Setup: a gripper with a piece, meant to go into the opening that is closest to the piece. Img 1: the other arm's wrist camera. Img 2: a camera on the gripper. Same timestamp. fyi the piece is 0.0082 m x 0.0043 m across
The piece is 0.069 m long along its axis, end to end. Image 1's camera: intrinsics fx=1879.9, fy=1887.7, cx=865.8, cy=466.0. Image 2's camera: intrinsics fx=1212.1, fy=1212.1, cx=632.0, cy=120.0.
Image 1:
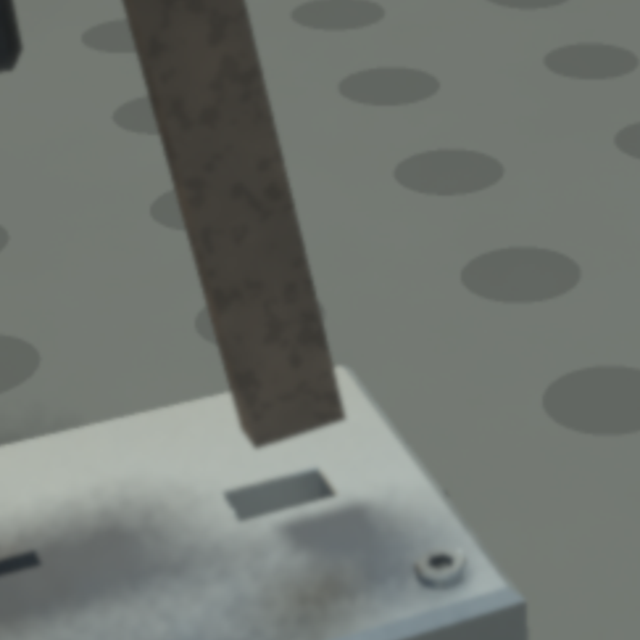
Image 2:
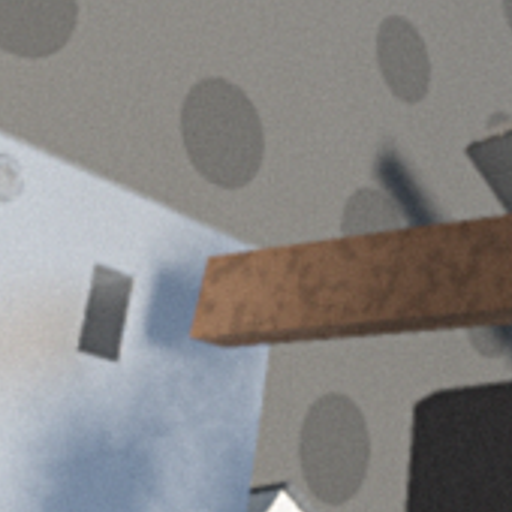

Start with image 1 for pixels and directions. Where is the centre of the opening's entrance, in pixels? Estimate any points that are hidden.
(280, 493)

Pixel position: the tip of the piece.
(293, 424)

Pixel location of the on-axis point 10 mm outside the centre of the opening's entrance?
(267, 401)

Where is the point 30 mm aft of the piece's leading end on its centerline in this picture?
(210, 102)

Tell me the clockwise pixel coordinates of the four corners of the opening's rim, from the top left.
(223, 492), (318, 467), (336, 494), (240, 520)

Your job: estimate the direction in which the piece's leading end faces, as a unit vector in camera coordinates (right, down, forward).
[0.06, 0.84, 0.53]

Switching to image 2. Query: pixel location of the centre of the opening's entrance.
(107, 312)

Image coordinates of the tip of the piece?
(215, 302)

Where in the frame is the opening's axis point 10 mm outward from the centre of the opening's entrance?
(183, 298)

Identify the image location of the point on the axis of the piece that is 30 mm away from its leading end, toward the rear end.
(450, 275)

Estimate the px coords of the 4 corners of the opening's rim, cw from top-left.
(96, 262), (135, 277), (119, 363), (78, 350)

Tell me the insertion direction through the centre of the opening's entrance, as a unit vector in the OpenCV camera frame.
[-0.90, 0.20, 0.40]

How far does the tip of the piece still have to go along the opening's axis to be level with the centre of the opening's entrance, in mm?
10 mm

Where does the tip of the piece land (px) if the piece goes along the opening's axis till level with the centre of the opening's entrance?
(143, 315)

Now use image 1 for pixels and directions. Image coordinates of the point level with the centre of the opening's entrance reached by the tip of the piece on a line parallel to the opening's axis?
(305, 514)

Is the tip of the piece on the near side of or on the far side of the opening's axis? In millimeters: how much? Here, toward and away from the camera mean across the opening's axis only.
near side, 4 mm

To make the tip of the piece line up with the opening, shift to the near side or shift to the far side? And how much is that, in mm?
far side, 4 mm

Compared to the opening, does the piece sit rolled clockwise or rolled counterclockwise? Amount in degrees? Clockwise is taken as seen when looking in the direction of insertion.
0 degrees

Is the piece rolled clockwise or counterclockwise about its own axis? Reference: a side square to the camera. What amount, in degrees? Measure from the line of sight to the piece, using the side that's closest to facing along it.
counterclockwise, 11 degrees

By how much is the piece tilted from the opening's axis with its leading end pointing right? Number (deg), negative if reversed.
6

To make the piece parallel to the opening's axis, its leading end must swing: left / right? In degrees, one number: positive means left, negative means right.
6

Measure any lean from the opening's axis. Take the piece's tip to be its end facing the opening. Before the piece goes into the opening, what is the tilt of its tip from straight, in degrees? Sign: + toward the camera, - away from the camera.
+3°

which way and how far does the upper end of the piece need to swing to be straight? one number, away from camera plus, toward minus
-3°

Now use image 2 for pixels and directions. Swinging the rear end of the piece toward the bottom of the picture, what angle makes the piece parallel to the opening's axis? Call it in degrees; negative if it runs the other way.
-3

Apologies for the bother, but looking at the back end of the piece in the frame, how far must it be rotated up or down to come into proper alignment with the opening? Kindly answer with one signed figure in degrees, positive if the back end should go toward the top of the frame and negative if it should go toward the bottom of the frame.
+3°
